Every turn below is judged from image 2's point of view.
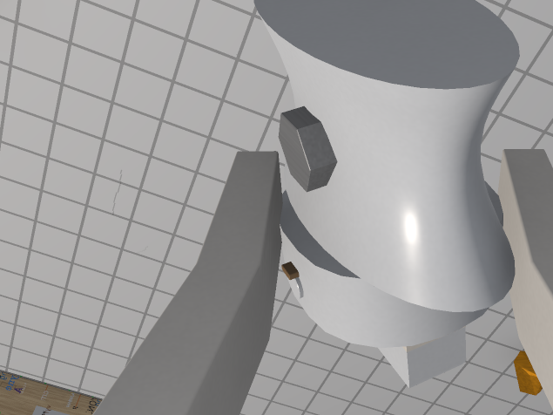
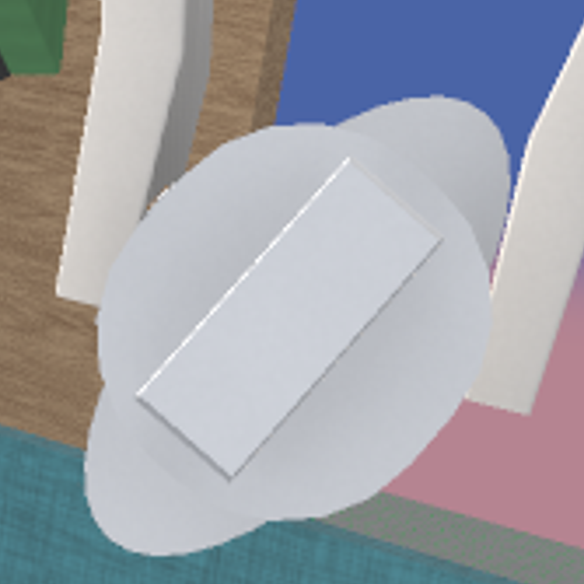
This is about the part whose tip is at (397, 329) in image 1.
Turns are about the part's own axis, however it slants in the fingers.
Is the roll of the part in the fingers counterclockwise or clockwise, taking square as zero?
clockwise
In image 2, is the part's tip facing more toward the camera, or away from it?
toward
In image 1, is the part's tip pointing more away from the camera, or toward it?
away
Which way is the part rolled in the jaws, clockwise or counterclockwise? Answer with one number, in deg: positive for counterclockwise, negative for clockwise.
-27
